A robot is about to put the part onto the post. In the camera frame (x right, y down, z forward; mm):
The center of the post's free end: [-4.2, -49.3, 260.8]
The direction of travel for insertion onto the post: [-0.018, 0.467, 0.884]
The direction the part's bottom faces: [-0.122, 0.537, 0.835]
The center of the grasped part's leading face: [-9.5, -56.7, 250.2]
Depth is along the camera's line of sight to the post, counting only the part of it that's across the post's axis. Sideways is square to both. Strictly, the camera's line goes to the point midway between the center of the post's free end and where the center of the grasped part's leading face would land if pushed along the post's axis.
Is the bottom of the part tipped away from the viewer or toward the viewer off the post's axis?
Toward
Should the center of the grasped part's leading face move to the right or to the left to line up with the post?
Right
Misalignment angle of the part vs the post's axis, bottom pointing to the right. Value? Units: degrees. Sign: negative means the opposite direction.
-6
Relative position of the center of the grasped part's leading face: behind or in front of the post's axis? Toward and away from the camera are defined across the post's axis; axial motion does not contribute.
Behind
